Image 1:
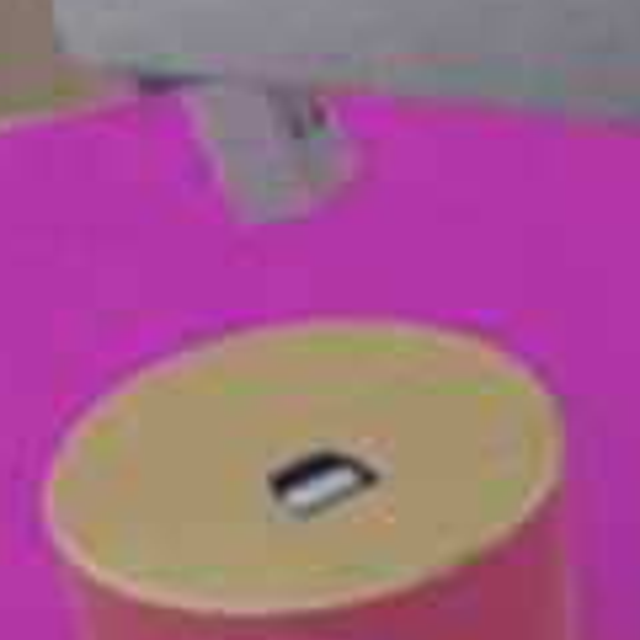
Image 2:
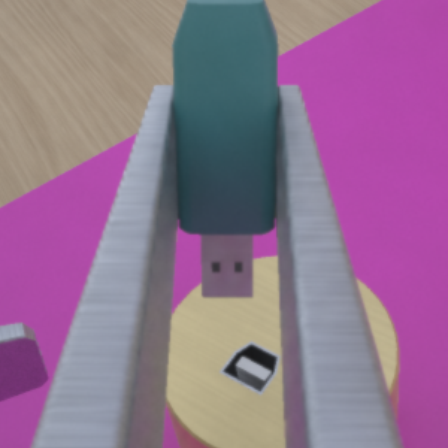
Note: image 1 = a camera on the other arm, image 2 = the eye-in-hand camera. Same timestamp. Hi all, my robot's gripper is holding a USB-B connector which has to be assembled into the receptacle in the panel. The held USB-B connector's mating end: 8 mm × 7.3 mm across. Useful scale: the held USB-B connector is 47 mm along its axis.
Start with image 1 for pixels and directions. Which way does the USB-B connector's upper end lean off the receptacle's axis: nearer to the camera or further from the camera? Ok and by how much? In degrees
Further, 15 degrees
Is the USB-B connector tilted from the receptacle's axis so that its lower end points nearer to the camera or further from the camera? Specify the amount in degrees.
Nearer, 15 degrees
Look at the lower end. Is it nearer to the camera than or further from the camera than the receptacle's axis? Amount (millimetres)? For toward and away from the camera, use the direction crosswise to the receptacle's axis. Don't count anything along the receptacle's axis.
Nearer, 2 mm
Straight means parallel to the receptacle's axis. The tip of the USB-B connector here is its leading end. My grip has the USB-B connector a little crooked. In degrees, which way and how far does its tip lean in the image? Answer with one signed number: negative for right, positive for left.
-14°
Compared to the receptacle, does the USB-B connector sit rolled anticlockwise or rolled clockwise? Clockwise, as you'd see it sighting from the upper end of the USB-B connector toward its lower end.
Anticlockwise
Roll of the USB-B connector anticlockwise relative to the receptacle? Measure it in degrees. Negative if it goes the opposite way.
35
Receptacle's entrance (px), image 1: (319, 480)
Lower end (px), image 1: (296, 204)
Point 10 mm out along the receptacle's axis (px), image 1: (303, 378)
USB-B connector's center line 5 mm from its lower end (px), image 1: (270, 144)
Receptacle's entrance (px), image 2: (253, 365)
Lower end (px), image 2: (228, 285)
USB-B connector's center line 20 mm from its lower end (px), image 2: (227, 172)
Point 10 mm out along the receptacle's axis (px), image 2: (247, 334)
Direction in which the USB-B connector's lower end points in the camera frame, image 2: [0.00, 0.92, 0.40]
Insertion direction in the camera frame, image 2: [0.11, 0.73, 0.67]
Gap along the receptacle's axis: 26 mm
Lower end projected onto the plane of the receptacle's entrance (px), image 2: (246, 376)
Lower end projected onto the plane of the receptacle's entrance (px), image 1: (337, 492)
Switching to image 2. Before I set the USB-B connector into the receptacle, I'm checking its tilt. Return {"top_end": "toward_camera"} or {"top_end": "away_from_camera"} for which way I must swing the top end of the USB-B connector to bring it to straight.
{"top_end": "toward_camera"}
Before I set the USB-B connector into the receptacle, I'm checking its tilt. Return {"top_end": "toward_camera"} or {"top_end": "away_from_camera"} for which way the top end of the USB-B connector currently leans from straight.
{"top_end": "away_from_camera"}
